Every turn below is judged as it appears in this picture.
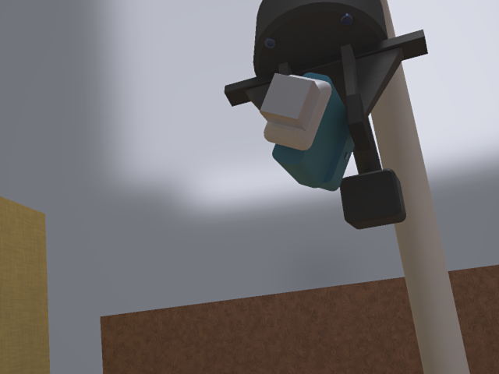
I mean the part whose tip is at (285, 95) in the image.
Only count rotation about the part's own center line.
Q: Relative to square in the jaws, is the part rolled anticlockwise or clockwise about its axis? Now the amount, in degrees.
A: 28° clockwise
